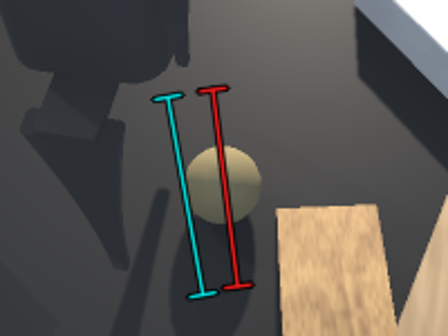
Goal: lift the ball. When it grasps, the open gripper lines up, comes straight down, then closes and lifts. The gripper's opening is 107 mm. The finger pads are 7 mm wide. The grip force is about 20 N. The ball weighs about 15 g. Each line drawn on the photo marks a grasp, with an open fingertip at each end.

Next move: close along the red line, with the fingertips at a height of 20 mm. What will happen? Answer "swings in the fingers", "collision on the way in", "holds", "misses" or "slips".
holds
